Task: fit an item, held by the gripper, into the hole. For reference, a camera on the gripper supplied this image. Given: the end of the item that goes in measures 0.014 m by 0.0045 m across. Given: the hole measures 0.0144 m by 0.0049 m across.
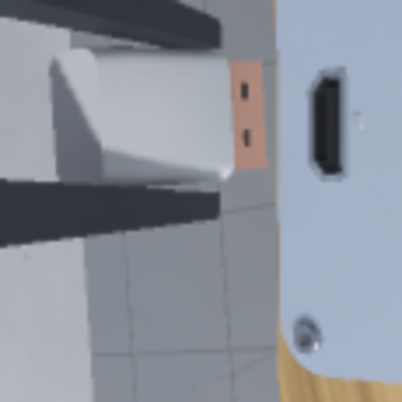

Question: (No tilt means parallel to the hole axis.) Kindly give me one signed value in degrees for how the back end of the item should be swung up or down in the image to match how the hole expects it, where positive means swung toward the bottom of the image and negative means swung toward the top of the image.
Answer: -6°
